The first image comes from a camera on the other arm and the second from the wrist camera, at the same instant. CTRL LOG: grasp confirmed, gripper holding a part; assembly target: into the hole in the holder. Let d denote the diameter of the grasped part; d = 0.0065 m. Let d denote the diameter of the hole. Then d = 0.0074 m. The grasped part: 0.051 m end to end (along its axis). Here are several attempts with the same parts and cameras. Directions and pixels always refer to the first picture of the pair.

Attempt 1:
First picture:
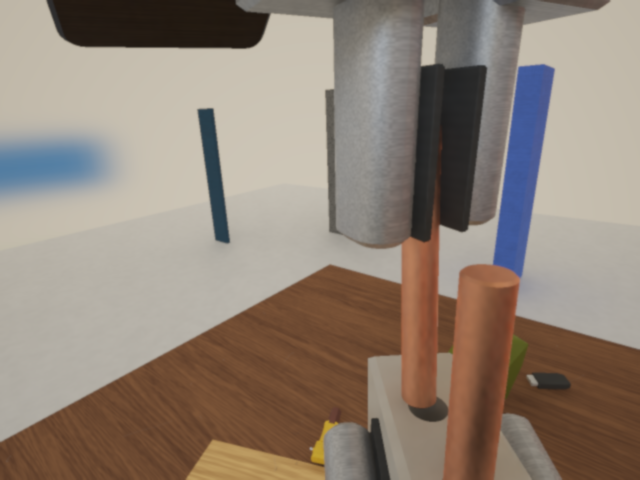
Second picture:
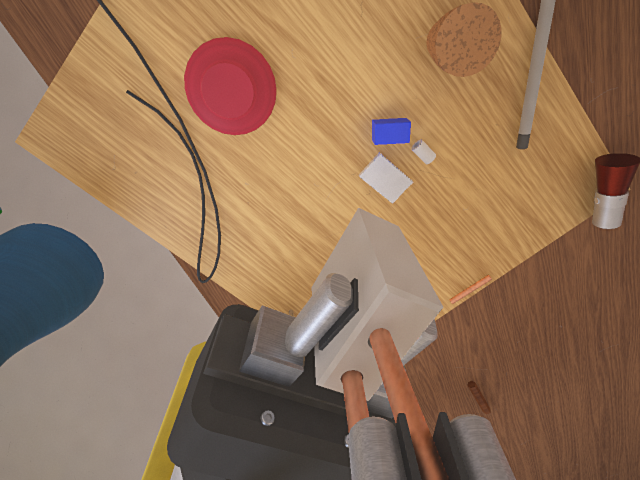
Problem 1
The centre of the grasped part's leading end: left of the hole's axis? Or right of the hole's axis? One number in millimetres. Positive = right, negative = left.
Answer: -1.8
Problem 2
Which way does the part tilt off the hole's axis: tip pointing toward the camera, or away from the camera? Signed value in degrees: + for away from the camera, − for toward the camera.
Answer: -4
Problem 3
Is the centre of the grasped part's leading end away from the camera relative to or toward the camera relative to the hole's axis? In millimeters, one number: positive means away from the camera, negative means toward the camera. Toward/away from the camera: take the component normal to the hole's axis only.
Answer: 1.4
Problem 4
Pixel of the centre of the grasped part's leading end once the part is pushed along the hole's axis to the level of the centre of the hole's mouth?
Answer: (418, 400)
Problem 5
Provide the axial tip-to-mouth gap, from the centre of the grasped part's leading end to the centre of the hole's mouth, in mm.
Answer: 0.4

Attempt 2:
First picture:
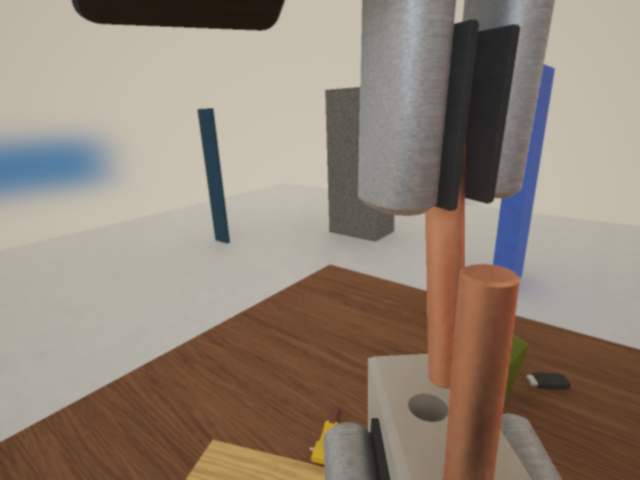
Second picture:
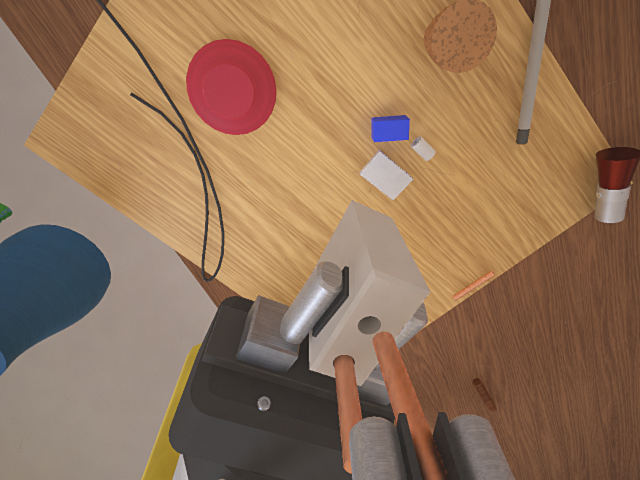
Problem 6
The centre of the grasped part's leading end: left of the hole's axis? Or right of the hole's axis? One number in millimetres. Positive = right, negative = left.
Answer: 3.0
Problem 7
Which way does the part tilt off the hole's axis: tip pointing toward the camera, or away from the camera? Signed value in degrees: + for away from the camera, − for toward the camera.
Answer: -5
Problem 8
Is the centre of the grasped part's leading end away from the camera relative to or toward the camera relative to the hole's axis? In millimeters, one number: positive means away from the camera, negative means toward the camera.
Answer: 1.7
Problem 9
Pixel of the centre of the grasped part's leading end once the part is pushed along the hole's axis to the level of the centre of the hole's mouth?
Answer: (444, 404)
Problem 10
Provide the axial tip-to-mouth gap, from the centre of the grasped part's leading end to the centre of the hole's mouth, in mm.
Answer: 5.5

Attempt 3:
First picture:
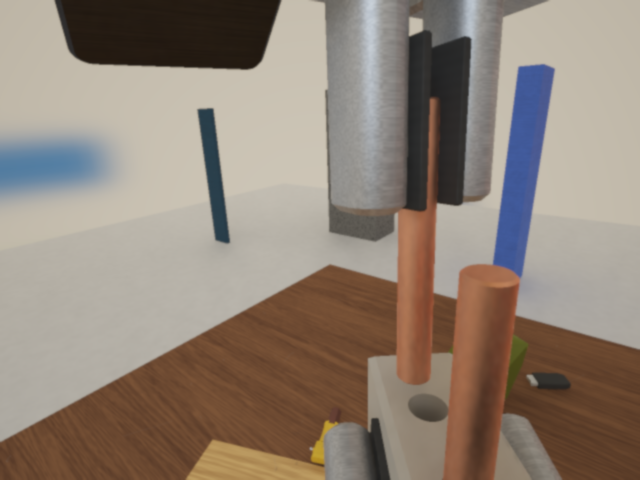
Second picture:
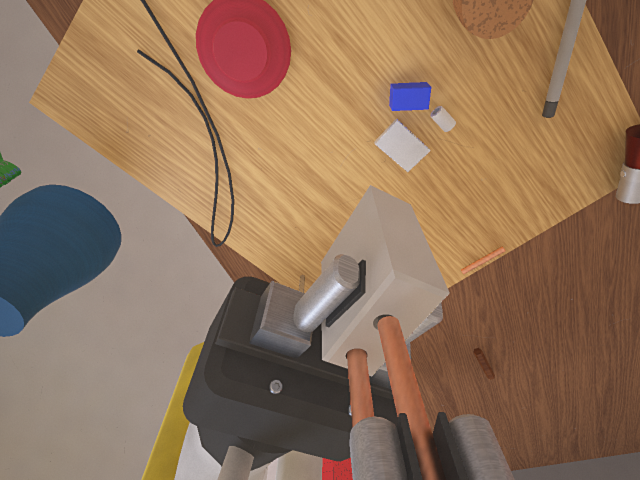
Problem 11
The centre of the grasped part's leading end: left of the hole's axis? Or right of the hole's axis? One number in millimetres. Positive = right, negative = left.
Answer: -3.0
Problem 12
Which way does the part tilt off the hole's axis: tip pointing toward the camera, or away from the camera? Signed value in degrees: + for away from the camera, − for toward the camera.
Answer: -3
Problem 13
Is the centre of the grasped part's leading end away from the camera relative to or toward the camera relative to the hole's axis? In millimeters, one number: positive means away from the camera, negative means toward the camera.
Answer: 2.9
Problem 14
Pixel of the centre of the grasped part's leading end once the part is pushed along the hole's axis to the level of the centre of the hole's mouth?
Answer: (412, 394)
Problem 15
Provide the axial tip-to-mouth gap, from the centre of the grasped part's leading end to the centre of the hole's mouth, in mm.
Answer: 4.3

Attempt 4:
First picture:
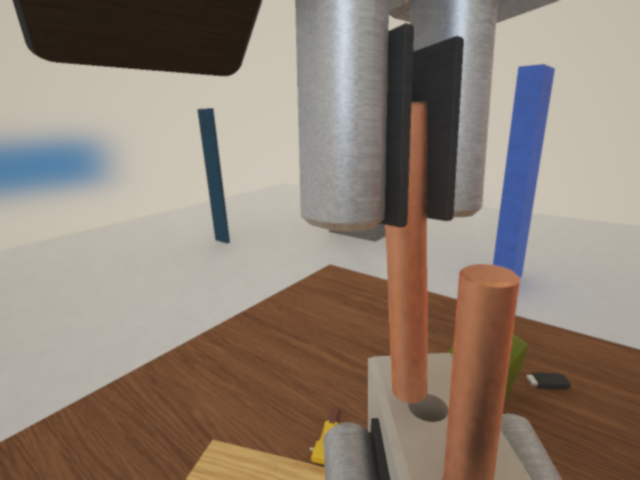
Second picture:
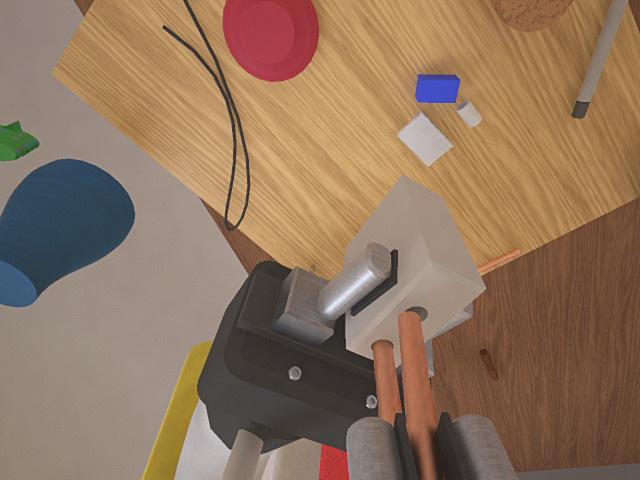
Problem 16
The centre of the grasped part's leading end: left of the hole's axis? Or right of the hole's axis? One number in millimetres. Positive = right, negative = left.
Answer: -3.5
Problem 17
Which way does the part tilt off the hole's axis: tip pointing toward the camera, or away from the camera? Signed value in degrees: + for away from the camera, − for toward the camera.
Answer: 3
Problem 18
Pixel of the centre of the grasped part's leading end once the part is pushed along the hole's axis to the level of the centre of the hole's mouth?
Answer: (409, 406)
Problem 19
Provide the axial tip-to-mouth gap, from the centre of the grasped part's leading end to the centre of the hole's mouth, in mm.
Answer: 3.4

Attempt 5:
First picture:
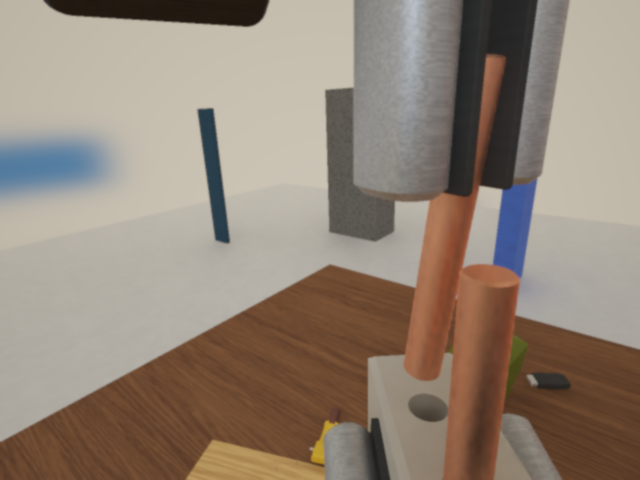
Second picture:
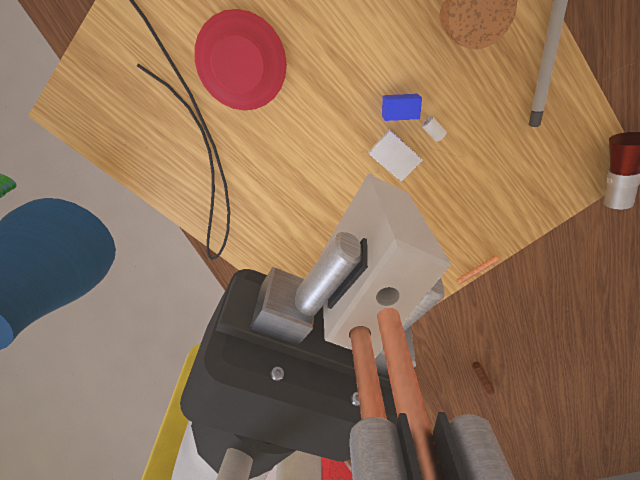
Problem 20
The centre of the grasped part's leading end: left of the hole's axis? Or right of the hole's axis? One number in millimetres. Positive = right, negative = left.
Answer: -1.5
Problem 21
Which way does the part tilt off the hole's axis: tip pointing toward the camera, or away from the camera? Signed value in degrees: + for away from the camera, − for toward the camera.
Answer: 5
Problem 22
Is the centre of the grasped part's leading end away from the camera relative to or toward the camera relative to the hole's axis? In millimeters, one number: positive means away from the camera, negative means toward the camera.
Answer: -0.9
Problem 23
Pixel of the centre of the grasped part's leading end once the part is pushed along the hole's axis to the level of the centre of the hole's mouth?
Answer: (419, 409)
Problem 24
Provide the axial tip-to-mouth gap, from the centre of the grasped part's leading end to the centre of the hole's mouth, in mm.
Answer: 8.8
